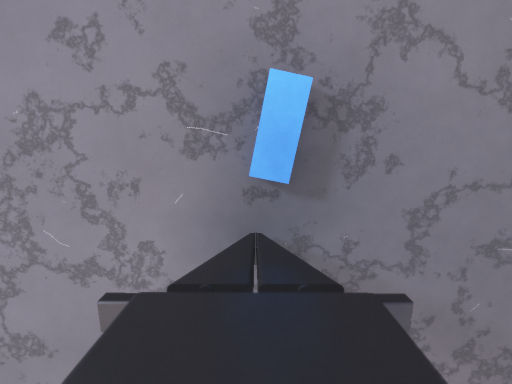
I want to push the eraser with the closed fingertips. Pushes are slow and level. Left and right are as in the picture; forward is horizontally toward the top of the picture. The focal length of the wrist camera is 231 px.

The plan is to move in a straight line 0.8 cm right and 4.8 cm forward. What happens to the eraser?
It slides along with almost no turn.
